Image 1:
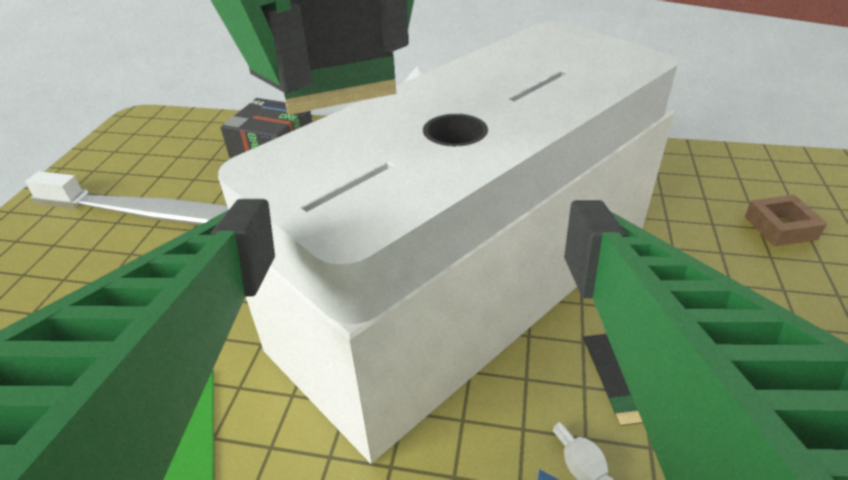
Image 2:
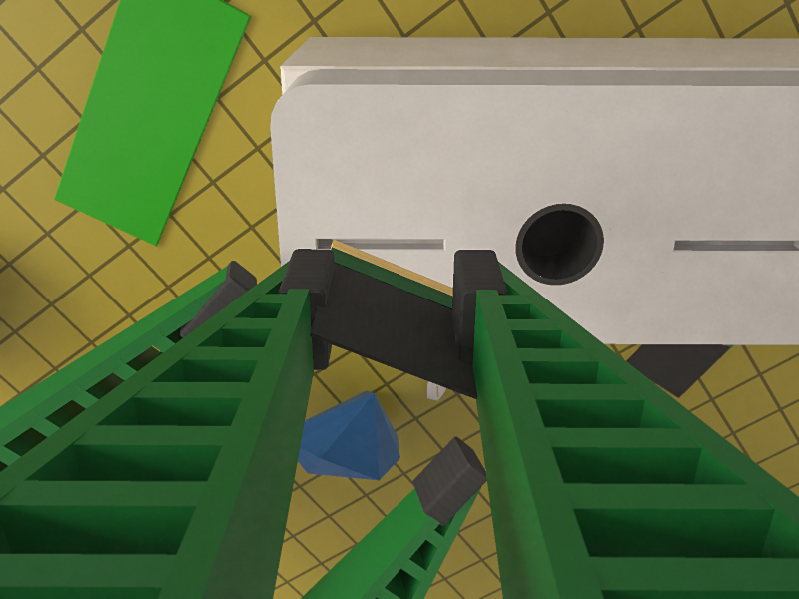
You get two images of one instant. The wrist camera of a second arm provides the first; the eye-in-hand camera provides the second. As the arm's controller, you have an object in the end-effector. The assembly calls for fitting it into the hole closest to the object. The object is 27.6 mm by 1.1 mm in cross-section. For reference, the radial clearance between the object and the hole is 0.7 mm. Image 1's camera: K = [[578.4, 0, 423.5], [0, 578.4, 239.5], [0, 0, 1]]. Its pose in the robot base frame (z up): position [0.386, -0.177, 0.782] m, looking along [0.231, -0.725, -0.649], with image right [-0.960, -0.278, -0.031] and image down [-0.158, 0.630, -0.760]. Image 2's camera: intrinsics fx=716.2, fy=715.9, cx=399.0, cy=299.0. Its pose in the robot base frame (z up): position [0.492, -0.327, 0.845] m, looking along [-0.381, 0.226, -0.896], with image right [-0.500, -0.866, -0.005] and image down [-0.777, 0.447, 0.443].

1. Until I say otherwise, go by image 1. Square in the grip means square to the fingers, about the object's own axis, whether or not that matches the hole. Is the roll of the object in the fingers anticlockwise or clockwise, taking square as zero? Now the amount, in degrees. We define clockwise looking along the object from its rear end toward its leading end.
clockwise, 24 degrees
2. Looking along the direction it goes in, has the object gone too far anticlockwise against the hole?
No
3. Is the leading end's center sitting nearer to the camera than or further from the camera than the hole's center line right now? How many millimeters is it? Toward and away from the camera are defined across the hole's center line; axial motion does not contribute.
further, 5.2 mm
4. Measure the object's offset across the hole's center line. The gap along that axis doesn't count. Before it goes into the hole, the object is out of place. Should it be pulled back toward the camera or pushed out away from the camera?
Pulled back
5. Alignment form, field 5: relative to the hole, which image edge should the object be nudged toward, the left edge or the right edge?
Left edge
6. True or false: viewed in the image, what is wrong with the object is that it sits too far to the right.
True
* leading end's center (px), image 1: (343, 103)
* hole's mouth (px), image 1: (349, 185)
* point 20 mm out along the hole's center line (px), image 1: (339, 117)
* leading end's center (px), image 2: (397, 267)
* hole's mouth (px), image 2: (380, 244)
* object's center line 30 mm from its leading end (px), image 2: (396, 343)
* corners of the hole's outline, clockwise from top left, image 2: (316, 239), (444, 239), (444, 249), (316, 249)
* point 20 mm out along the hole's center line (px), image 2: (377, 281)
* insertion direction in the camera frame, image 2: [0.01, -0.44, 0.90]
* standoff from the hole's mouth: 21.1 mm
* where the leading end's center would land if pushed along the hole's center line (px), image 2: (398, 229)
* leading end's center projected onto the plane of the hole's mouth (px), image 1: (352, 174)
